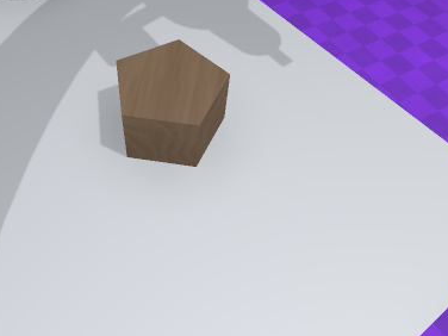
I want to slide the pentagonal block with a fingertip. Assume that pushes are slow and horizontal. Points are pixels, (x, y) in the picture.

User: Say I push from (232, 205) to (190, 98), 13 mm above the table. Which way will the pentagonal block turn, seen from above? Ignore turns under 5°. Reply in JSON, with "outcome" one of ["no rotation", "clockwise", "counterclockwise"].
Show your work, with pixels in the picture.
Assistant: In the picture, it goes mostly up.
The center of mass is at (169, 103). Projected to the push's height, it's at (169, 112).
The push's line passes right of the center of mass.
Pushing up, right of the center of mass, turns it counterclockwise.
Answer: {"outcome": "counterclockwise"}
